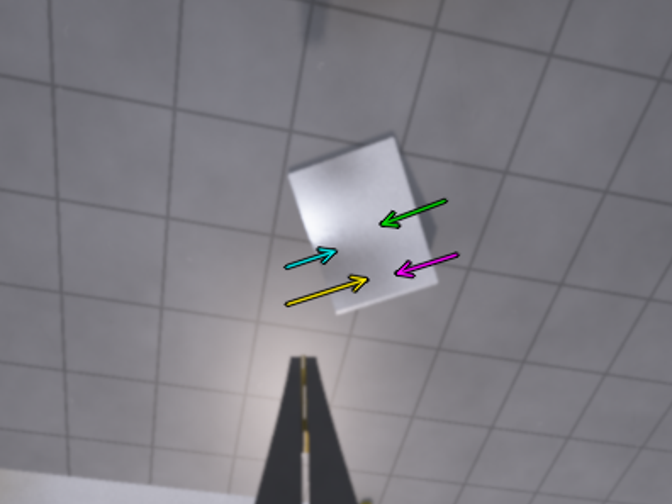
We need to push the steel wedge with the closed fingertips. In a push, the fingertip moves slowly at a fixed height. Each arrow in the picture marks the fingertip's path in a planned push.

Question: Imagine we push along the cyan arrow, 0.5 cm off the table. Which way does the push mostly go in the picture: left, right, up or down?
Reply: right

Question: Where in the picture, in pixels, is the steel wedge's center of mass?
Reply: (368, 242)

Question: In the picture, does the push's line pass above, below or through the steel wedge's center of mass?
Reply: Through it

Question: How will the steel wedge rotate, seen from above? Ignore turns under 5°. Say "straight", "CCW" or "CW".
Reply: straight
